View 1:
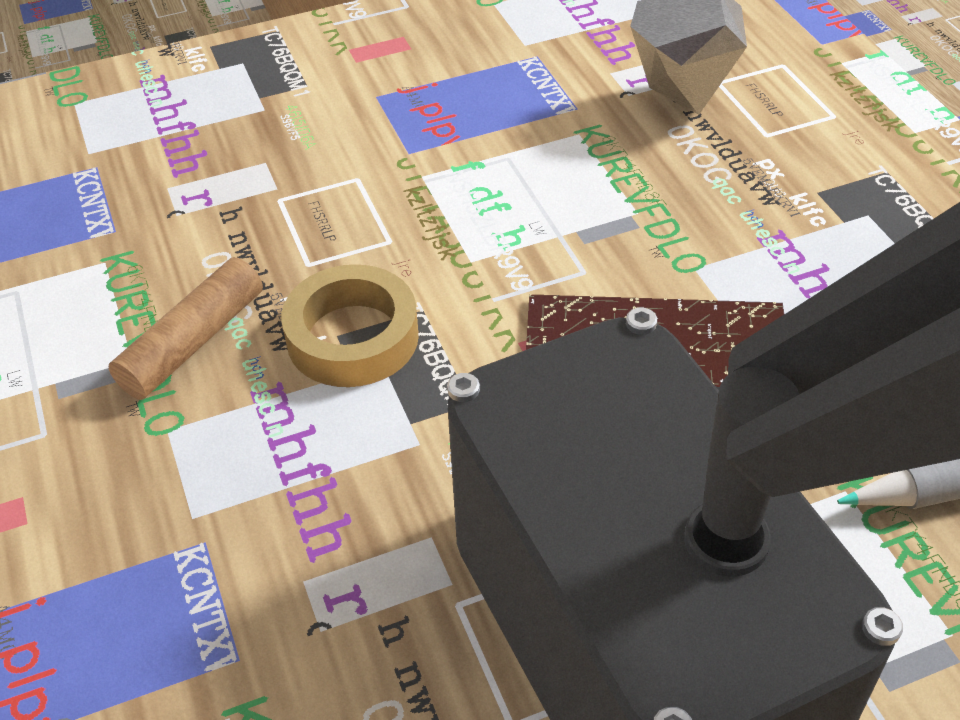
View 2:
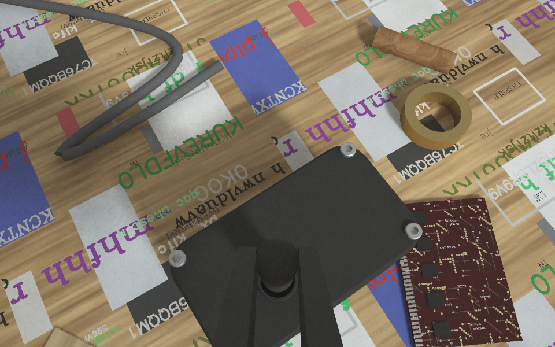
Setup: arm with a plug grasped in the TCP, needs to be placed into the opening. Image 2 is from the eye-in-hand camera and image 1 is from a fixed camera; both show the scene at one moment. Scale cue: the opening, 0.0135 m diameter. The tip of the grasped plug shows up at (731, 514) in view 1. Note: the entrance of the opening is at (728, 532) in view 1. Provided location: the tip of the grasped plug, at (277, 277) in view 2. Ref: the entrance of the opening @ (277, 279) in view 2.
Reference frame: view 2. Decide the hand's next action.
It's lined up and straight, so guide it straight in.
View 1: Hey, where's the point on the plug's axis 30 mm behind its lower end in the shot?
(756, 411)
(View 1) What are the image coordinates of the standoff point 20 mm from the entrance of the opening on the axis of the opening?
(743, 468)
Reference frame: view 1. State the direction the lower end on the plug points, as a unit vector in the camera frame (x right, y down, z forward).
[0.02, 0.67, 0.74]
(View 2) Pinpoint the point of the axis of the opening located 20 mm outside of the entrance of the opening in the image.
(277, 270)
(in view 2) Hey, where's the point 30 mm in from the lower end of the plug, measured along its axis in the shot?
(277, 261)
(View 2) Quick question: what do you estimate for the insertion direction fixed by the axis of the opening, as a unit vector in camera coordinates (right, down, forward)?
[0.00, 0.37, 0.93]
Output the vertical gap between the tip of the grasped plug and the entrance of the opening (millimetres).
5.8 mm
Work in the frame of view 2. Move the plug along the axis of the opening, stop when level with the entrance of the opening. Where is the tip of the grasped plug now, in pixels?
(277, 279)
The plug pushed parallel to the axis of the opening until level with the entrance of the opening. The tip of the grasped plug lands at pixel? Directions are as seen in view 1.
(727, 532)
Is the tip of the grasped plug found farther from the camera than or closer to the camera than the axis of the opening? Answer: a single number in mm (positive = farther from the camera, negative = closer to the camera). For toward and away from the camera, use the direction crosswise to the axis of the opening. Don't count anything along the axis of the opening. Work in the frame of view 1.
0.0
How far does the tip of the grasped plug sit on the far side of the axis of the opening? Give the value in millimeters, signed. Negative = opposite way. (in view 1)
0.0
